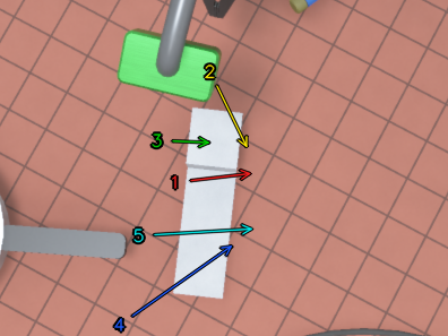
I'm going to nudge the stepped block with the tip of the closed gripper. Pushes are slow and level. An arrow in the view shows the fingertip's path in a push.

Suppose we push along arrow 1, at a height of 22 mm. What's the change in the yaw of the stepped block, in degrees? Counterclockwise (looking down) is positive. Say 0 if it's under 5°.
0
